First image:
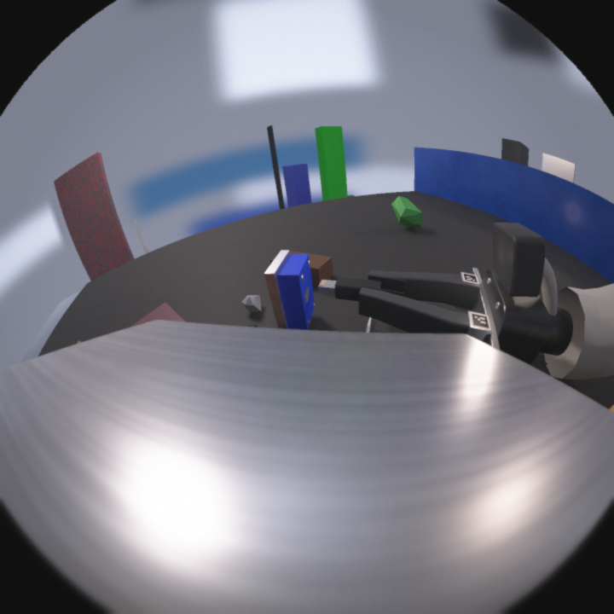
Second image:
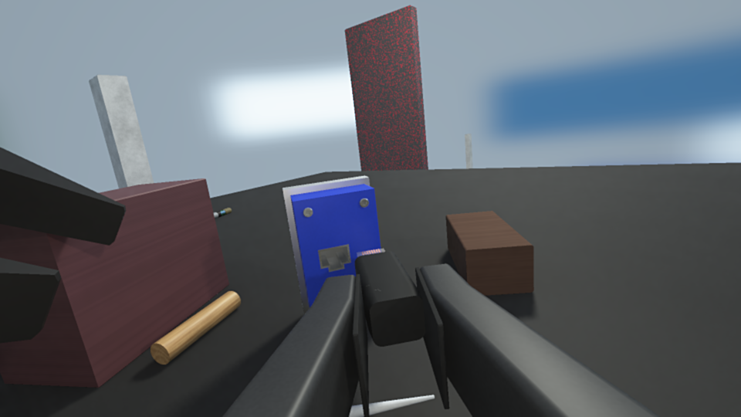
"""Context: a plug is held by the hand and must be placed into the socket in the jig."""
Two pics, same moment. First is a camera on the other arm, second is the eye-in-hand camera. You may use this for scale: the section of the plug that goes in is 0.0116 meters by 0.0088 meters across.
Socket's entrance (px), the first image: (307, 294)
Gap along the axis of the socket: 9 mm
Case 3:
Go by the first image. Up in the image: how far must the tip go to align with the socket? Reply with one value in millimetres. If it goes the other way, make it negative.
-7
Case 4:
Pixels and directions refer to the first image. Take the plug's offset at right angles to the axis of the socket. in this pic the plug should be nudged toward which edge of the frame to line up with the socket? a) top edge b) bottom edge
b
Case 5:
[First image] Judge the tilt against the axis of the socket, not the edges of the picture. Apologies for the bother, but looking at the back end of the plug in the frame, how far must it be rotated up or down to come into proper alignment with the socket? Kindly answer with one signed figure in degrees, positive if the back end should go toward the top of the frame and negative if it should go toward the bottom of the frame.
+4°
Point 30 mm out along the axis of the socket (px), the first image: (343, 295)
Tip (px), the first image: (320, 286)
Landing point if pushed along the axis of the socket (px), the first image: (310, 285)
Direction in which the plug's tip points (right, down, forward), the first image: [-0.93, -0.12, 0.34]
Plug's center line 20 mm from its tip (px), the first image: (342, 288)
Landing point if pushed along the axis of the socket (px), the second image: (365, 251)
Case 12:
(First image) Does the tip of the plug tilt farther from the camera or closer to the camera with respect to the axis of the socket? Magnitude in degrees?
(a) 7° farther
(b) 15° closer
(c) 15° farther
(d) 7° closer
a
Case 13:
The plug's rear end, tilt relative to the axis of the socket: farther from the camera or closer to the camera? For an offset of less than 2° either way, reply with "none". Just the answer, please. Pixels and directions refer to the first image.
Closer
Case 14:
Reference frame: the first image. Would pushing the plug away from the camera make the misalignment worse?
Yes
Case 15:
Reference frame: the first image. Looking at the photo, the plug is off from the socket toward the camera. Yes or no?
No
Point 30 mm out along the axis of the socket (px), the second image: (349, 283)
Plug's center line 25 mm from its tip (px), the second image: (381, 281)
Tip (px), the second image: (371, 257)
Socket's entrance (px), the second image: (334, 256)
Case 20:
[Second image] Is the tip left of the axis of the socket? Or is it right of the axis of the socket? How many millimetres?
14 mm right
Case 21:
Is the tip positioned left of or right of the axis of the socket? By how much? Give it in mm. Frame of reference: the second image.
14 mm right
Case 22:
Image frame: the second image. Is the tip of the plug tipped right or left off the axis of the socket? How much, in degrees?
8° right
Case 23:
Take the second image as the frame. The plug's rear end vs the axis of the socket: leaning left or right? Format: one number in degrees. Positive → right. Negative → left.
-8
